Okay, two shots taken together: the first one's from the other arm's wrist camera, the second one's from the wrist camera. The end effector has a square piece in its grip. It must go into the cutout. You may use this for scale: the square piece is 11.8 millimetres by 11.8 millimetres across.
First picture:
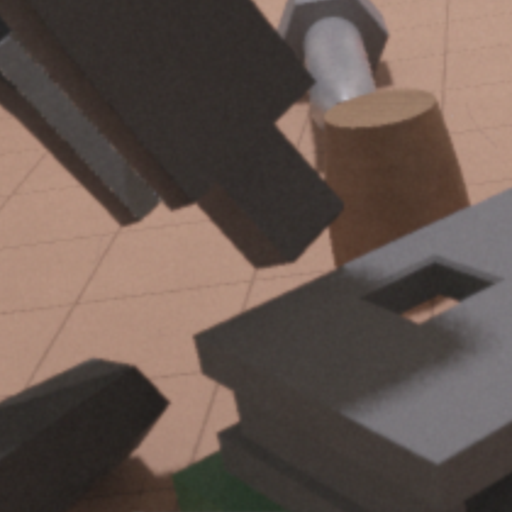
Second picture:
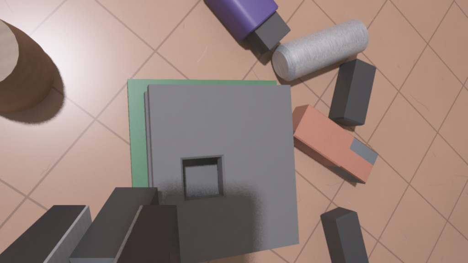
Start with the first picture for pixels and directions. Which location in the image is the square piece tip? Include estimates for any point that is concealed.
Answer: (302, 240)

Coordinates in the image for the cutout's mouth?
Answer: (427, 286)

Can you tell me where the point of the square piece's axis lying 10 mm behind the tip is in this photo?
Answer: (255, 187)

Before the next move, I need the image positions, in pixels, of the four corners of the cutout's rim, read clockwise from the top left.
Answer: (357, 293), (433, 257), (498, 279), (420, 319)

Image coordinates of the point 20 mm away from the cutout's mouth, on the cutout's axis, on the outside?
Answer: (402, 143)

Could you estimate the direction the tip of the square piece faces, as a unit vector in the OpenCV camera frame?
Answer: [0.63, 0.74, 0.24]

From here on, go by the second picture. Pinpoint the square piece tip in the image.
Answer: (139, 203)

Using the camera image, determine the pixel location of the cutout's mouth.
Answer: (203, 178)

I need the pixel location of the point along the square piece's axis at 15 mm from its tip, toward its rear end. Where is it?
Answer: (122, 237)

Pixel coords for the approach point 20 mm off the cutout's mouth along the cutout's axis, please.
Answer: (223, 186)

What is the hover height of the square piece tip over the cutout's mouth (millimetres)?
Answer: 3.7

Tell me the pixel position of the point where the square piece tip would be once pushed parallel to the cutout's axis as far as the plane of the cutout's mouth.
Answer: (138, 201)

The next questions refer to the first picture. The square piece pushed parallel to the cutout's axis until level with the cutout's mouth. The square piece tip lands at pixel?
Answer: (307, 265)

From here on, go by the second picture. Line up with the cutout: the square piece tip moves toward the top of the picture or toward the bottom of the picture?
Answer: up

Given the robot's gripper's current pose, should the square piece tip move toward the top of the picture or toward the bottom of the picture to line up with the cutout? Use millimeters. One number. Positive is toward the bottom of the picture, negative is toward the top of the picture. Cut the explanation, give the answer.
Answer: -6.0

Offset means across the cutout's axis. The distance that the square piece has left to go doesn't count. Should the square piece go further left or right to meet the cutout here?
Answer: right

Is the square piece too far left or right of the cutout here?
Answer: left

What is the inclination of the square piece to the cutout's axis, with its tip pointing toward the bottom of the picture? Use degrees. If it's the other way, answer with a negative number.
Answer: -23

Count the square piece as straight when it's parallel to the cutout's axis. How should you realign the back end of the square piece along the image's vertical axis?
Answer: Tilt it up

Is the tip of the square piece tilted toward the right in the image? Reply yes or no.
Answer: yes

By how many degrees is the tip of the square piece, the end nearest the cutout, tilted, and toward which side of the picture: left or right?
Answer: 18° to the right

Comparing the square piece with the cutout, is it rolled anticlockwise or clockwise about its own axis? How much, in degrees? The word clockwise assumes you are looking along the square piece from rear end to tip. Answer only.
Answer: 1 deg anticlockwise

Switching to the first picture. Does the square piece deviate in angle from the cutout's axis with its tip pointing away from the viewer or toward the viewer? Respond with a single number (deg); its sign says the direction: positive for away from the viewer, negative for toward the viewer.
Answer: -5

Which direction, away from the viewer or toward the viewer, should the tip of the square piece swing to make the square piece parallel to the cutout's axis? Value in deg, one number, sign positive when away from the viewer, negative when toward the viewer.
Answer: 5
